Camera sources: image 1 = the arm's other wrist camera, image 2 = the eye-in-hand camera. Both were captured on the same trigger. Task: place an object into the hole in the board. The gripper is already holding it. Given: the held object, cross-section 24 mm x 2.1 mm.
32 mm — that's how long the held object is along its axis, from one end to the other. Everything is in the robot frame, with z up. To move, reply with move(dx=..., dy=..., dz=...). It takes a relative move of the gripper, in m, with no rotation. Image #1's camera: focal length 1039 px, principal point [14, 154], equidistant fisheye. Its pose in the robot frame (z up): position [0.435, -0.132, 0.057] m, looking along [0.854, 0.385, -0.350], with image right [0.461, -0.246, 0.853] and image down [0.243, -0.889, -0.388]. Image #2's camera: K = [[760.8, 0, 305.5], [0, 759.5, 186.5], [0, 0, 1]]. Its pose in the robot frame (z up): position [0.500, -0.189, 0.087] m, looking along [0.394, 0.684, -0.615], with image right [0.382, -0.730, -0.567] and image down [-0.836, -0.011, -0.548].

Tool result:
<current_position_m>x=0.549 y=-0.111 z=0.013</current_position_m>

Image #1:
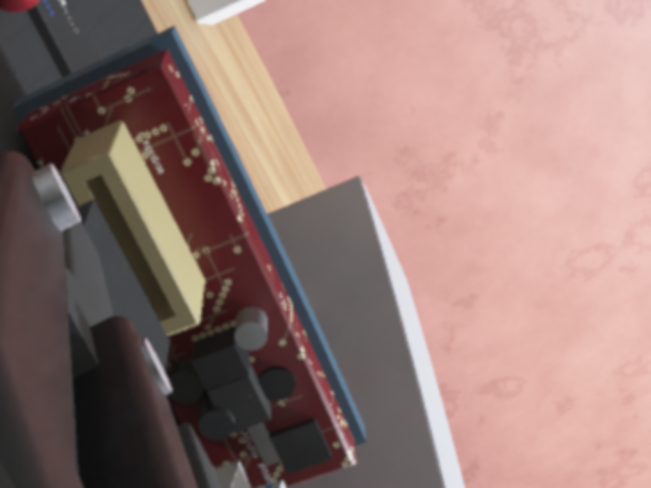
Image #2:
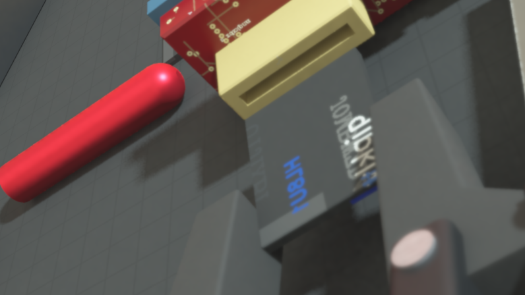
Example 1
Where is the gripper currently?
x=0.549 y=-0.111 z=0.013
